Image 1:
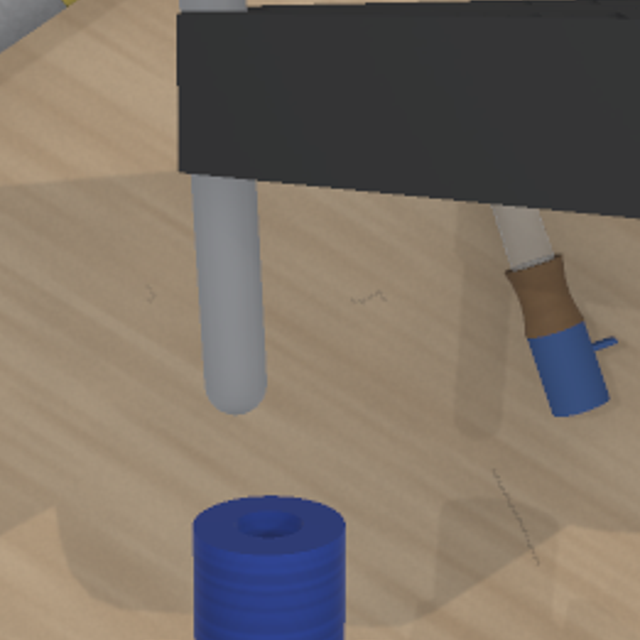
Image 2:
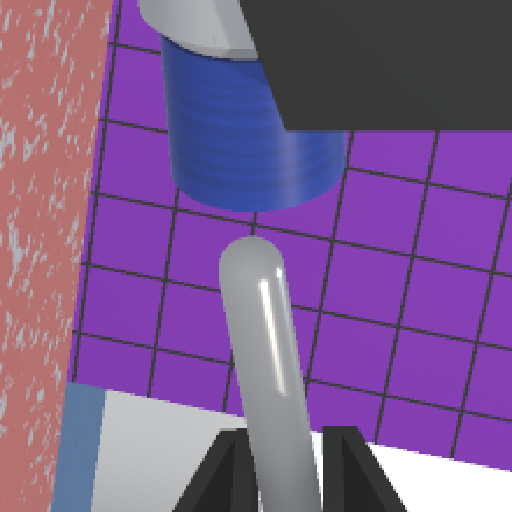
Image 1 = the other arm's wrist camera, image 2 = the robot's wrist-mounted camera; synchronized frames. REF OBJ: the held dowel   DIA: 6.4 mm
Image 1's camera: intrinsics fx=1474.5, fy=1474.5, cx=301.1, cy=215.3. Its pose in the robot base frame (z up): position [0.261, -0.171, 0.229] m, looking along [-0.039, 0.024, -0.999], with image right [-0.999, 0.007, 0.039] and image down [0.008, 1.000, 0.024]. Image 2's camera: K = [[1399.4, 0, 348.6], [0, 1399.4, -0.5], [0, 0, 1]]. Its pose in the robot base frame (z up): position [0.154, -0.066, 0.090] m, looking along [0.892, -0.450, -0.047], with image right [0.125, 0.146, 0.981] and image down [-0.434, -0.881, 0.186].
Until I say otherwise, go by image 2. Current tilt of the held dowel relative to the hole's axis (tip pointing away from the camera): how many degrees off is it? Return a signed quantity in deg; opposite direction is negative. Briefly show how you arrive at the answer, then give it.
Tip at (246, 243)
30 mm back along its center line: (286, 472)
If it were straight, that would be at (259, 480)
The difference has a component of 5.8 px away from the camera
At about 7.08 px/mm, that's 5.8 / 7.08 = 0.8 mm
Its rear end leans asin(0.8 / 30) = 2° that way, so its tip points toward the camera
So: -2
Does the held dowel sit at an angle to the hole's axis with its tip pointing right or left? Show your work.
Tip at (246, 243)
30 mm back along its center line: (286, 472)
If it were straight, that would be at (259, 480)
The difference has a component of 27.0 px right
At about 9.59 px/mm, that's 27.0 / 9.59 = 2.8 mm
Its rear end leans asin(2.8 / 30) = 5° that way, so its tip points left
So: left
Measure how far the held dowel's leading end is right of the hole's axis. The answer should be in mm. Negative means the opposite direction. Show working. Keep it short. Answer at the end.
Tip at (246, 243), hole at (258, 162)
Gap along the axis ≈ 11.3 mm
Pushed straight in, it lands at (241, 142)
Its miss has a component of 16.1 px left
Scale that way ≈ 11.11 px/mm
Offset = 16.1 / 11.11 = 1.4 mm
So: -1.4
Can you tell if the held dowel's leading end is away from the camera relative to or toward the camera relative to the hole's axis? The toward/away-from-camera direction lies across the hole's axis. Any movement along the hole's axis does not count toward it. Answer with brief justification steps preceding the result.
Image 2: tip at (246, 243), hole at (258, 162)
Image 1: tip at (237, 412), hole at (269, 524)
Let g be the gap along the axis, d the offset away from image 2's camera, and s the offset to the right in image 2
s ≈ -1.5 mm
In image 2 it looks 7.6 mm out along the axis: 0.84 g - 0.53 d = 7.6
In image 1 it looks -3.2 mm across the axis (right is positive): -0.98 d - 0.2 s = -3.2
Solving: g = 11.3 mm, d = 3.6 mm
So: away
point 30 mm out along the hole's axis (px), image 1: (267, 236)
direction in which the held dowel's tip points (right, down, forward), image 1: [0.04, 0.96, 0.27]
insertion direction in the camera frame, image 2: [-0.01, -0.90, -0.44]
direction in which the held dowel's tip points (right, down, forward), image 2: [-0.10, -0.88, -0.47]
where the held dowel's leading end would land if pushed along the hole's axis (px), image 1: (238, 516)
